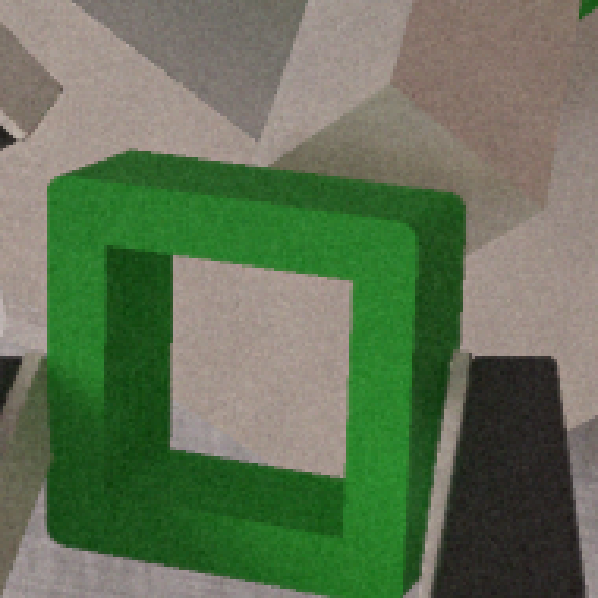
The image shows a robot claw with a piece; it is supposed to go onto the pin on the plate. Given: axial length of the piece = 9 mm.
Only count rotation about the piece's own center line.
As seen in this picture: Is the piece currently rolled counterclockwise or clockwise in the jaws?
Clockwise

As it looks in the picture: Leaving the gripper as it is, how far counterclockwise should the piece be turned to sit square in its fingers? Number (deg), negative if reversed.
4.1

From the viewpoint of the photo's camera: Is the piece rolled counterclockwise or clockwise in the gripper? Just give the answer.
Clockwise
